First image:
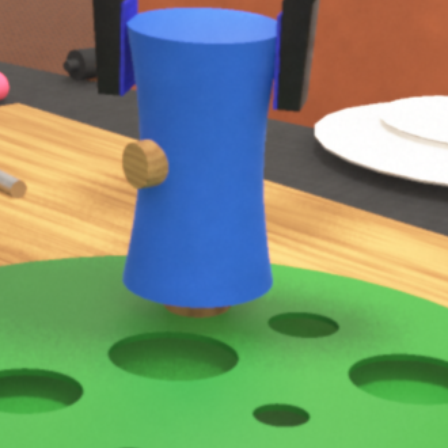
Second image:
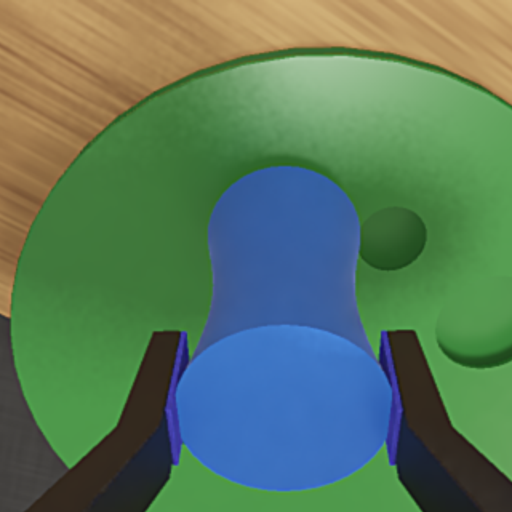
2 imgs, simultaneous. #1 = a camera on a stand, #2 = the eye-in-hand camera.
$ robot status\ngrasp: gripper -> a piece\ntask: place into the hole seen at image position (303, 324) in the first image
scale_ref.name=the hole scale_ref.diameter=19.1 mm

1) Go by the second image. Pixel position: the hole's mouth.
(391, 239)
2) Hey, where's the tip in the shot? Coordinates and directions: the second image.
(283, 228)
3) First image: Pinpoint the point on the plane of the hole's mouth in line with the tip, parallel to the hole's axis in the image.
(197, 306)
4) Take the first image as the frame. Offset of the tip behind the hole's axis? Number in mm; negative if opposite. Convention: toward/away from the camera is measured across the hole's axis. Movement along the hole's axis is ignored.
8.8
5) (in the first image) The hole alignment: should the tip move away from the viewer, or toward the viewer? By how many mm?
8.8 mm toward
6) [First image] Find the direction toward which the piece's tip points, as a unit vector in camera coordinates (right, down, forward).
[-0.06, 0.95, 0.30]
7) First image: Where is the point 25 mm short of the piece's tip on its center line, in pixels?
(200, 217)
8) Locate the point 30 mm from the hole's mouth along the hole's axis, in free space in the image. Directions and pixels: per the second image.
(409, 293)
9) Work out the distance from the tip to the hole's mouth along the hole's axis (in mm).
0.5
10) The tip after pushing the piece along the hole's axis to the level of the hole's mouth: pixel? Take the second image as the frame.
(283, 227)
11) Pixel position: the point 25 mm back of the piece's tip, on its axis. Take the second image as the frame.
(283, 274)
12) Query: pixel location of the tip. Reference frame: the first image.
(197, 304)
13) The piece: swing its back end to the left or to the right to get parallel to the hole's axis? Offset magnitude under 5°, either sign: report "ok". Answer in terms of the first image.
ok
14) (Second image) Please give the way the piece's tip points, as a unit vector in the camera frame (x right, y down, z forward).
[0.02, -0.62, 0.79]
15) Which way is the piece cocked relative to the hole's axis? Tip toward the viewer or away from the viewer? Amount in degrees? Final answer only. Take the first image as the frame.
2° away
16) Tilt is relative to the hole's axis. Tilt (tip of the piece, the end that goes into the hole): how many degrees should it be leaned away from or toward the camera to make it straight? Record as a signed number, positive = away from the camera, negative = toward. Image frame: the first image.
-2°
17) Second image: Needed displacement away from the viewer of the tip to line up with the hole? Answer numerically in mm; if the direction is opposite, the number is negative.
10.5
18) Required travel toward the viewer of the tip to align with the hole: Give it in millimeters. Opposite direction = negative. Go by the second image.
-10.5
